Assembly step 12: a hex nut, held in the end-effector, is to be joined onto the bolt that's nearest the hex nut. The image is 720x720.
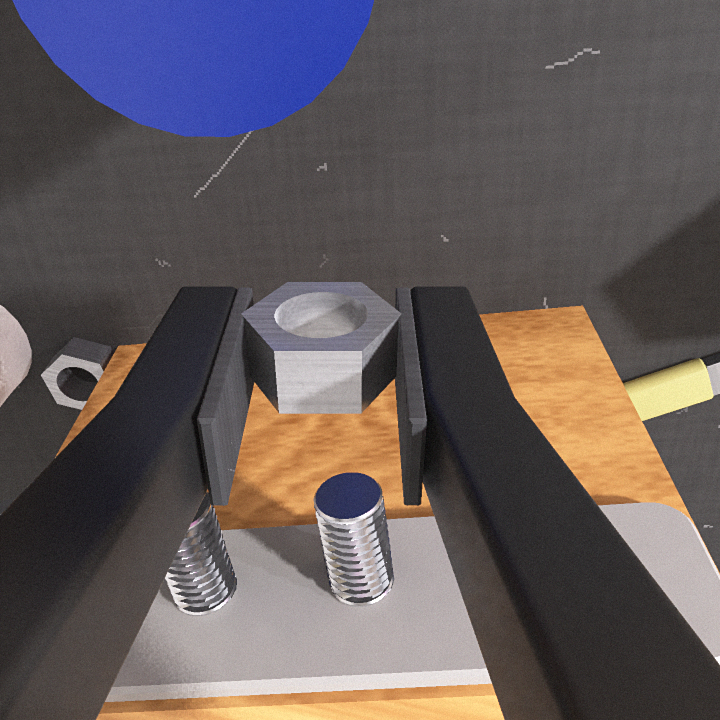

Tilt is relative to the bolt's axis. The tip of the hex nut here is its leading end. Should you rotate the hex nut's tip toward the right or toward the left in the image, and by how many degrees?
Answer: Toward the right, 6°
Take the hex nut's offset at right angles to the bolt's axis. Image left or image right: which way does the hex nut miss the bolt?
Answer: Image left
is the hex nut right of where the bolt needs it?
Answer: no
